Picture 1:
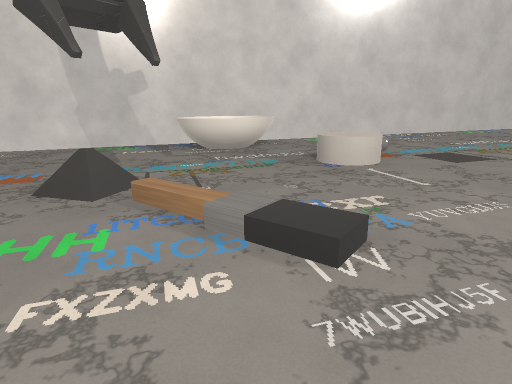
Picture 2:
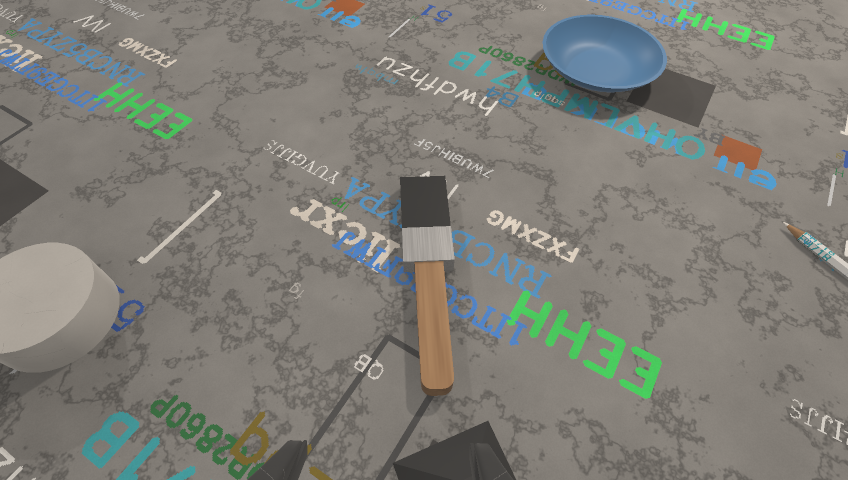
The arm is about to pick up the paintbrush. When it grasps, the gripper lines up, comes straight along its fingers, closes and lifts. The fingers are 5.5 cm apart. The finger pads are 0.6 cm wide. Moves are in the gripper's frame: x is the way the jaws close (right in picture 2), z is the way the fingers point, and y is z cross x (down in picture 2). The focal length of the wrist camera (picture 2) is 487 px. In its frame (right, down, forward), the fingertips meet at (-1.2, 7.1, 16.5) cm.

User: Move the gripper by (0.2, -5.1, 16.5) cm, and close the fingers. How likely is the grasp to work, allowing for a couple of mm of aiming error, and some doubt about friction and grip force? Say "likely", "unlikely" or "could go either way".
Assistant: unlikely

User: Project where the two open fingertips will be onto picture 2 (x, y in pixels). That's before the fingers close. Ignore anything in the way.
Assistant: (367, 225) and (452, 226)
